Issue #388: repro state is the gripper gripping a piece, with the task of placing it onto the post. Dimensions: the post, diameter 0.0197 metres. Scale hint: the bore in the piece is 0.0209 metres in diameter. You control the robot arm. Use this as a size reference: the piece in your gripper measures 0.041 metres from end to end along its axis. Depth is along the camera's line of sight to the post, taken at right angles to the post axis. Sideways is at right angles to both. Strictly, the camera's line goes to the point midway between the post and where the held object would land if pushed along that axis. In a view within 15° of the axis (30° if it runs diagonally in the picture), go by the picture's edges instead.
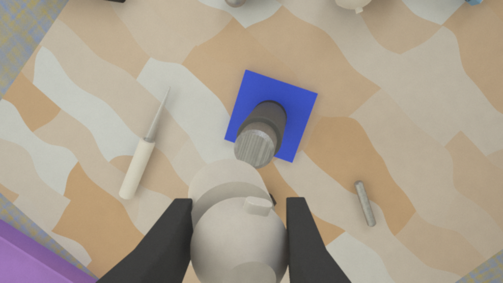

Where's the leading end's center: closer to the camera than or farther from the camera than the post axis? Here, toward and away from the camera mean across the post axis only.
Farther
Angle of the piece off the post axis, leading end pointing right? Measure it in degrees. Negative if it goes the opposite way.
-20
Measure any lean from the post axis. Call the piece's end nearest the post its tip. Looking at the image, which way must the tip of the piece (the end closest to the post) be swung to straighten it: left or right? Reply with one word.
right
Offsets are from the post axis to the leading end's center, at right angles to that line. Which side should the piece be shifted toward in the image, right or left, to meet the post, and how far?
Right, 2 mm
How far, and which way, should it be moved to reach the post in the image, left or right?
2 mm right
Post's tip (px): (253, 150)
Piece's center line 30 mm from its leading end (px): (241, 252)
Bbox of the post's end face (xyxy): [237, 134, 269, 166]
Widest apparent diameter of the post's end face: 33 px
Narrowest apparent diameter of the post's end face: 31 px
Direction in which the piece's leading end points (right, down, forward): [-0.19, -0.38, 0.91]
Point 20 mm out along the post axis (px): (247, 163)
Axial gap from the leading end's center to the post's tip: 53 mm
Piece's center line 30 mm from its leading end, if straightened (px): (202, 238)
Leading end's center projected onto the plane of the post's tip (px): (248, 150)
